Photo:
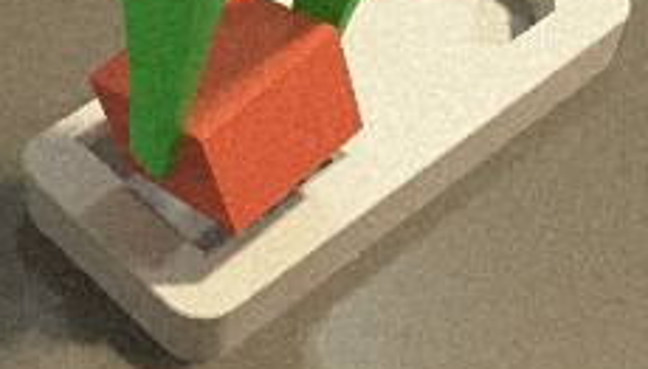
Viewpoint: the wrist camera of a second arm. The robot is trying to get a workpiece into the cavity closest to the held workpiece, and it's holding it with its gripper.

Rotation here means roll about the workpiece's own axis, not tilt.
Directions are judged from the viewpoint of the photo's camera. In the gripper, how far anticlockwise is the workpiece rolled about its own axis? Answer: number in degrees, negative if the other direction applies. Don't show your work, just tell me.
-2
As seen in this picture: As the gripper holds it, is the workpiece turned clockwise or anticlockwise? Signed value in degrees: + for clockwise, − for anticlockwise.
2
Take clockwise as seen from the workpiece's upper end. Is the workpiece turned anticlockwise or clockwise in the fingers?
clockwise
